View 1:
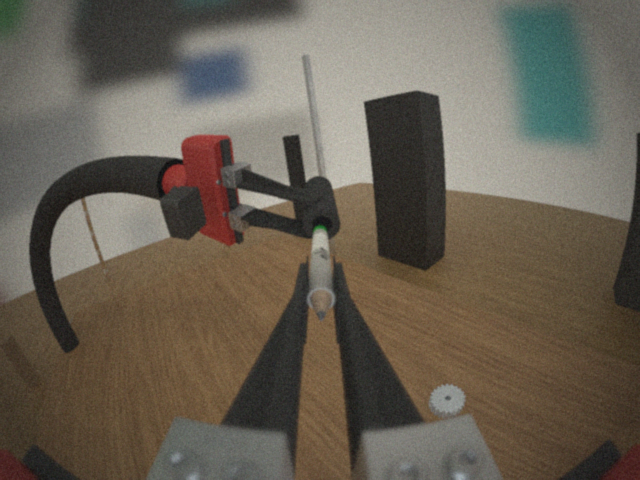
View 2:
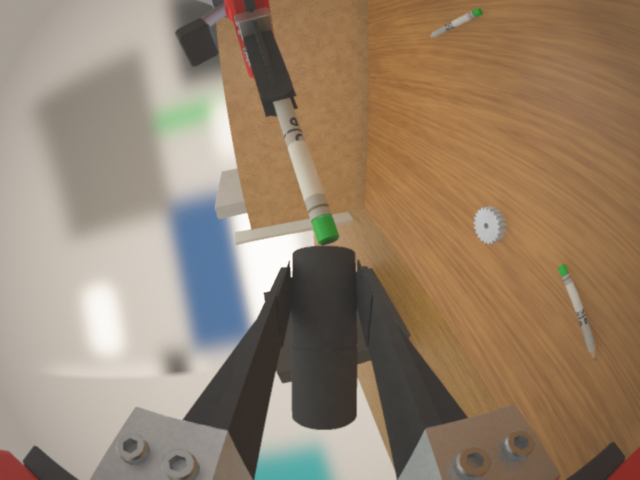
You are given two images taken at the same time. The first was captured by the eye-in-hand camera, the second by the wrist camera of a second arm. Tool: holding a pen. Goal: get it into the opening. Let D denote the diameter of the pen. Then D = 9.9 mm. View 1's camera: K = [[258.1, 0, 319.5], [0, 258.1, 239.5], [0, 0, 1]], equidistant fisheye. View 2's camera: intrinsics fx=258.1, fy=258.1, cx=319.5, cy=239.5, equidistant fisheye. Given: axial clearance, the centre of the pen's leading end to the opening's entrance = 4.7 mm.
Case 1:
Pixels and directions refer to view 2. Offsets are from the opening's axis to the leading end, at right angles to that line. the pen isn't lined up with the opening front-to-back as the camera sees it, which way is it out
forward, toward the camera
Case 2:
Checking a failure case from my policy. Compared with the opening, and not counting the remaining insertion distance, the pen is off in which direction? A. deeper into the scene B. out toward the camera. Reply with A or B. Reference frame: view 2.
B
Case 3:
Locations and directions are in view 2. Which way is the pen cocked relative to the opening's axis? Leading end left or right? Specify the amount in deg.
Right, 17.1°
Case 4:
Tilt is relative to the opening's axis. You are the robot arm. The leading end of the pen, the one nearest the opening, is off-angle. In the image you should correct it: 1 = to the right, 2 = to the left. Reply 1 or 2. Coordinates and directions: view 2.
2
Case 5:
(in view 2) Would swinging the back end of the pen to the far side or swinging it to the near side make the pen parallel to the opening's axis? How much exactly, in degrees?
Far side, 2.7°
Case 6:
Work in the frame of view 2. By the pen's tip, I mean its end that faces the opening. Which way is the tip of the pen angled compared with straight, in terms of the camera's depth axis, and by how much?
Away from the camera, 2.7°
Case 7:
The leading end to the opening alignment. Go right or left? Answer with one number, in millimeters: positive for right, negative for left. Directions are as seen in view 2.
-2
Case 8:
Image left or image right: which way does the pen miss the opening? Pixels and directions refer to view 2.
Image right
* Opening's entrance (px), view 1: (322, 225)
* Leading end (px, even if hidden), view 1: (320, 232)
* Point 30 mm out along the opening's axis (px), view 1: (324, 249)
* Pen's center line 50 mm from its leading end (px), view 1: (320, 255)
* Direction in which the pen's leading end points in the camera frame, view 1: [0.00, -0.28, 0.96]
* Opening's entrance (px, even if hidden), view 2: (323, 253)
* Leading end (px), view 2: (329, 241)
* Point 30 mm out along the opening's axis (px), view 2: (323, 191)
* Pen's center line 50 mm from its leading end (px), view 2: (298, 149)
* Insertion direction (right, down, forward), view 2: [0.00, 0.96, -0.28]
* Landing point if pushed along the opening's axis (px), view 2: (329, 252)
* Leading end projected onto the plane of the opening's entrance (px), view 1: (319, 228)
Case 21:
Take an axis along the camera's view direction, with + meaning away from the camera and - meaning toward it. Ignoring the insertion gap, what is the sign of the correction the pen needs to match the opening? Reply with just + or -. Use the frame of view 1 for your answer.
-
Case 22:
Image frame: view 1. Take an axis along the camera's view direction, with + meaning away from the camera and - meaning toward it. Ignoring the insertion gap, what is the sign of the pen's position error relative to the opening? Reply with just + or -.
+
